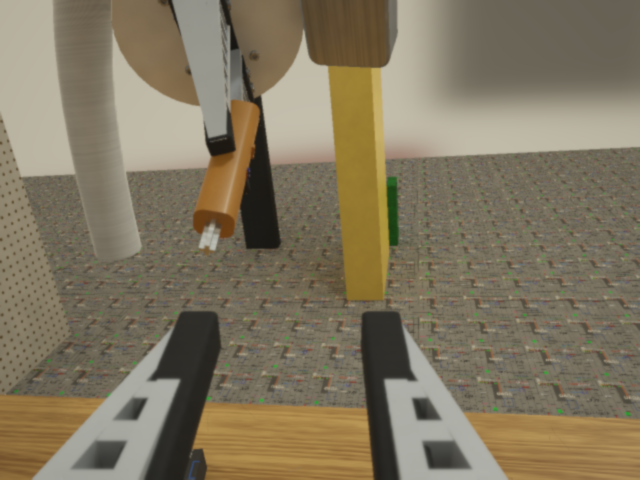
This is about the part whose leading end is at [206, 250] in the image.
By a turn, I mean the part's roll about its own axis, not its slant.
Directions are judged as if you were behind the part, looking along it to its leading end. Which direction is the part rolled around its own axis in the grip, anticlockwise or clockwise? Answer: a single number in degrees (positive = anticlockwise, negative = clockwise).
18
